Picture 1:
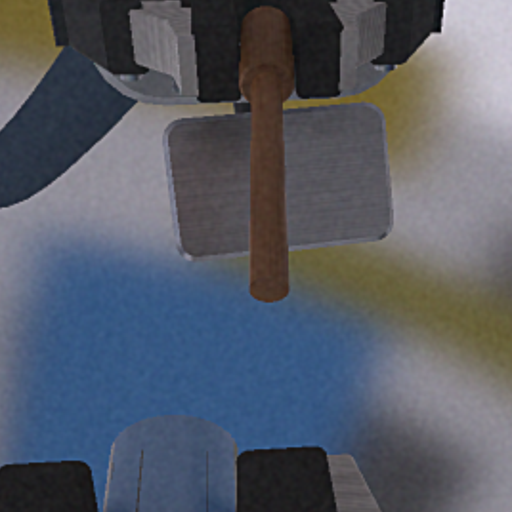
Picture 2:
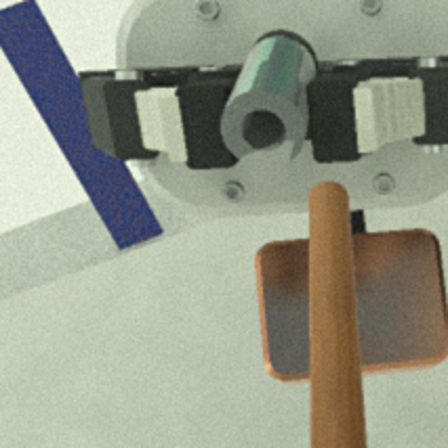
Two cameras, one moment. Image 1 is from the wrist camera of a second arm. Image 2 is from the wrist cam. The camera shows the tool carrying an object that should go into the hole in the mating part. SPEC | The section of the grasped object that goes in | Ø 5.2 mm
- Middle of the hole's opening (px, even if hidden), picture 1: (175, 455)
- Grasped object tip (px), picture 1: (269, 289)
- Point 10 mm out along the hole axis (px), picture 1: (178, 382)
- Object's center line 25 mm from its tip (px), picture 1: (267, 164)
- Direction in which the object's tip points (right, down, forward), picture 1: [0.03, 0.75, -0.66]
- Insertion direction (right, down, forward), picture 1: [0.08, 0.65, -0.75]
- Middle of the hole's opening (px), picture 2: (263, 130)
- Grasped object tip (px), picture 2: (328, 197)
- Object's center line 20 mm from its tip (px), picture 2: (332, 295)
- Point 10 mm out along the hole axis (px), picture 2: (255, 155)
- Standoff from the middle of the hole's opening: 25 mm
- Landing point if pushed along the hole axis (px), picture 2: (335, 130)
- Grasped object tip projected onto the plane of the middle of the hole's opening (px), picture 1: (283, 445)
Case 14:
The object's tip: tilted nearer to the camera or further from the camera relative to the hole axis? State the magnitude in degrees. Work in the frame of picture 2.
7° nearer
